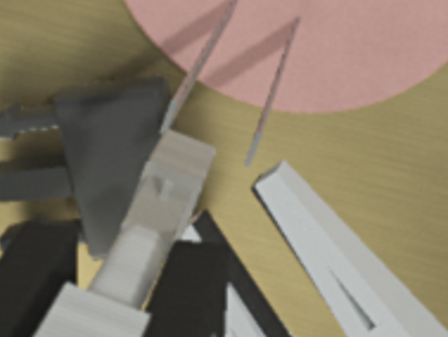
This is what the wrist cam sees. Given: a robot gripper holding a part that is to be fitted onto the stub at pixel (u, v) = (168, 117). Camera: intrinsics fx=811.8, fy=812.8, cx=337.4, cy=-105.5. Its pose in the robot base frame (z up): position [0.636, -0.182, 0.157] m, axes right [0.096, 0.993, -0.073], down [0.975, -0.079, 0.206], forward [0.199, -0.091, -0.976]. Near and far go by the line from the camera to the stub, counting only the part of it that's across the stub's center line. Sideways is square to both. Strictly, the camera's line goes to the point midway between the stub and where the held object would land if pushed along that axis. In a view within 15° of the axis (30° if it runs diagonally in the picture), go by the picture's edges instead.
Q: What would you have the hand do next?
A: Move the part 5 mm left and 3 mm closer to the camera. Then push it straight on.

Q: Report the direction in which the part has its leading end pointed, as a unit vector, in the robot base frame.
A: [0.00, 0.00, -1.00]

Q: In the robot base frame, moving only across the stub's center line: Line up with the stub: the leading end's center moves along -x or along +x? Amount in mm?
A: 5 mm -x

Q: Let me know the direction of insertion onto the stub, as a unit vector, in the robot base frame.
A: [0.00, 0.00, -1.00]

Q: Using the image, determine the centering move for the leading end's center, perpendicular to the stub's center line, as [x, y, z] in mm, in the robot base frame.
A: [-5.0, -2.6, 0.0]

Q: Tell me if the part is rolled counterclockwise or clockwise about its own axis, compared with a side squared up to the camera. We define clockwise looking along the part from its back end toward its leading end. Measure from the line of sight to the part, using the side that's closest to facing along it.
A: Counterclockwise

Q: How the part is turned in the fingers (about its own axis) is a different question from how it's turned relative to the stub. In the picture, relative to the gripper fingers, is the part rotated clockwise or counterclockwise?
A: It's rotated clockwise.

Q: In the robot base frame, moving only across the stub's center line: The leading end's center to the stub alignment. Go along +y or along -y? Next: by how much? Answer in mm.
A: 3 mm -y

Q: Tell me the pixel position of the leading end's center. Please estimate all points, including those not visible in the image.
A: [177, 175]

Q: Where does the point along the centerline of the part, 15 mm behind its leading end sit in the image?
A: [143, 244]

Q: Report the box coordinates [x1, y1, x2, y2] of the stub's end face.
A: [159, 99, 177, 135]

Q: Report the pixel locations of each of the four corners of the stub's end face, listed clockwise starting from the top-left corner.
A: [171, 99], [177, 101], [165, 135], [159, 133]

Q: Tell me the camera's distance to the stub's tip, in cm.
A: 12.4 cm

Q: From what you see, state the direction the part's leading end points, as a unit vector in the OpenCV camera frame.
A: [0.07, -0.21, 0.98]

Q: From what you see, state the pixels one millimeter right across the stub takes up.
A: 6.9

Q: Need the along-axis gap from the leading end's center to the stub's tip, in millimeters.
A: 7

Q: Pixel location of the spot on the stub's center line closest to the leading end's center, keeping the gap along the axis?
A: [153, 142]

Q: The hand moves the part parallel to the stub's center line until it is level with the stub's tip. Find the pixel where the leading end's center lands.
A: [190, 148]
